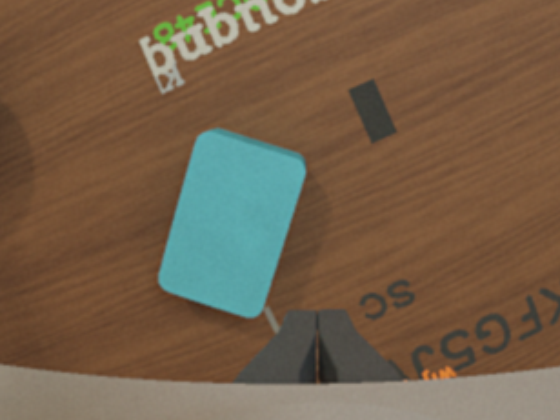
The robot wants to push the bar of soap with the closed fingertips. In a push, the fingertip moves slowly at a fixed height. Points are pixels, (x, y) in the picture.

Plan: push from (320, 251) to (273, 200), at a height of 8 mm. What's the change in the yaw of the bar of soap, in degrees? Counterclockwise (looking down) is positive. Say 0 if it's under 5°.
25
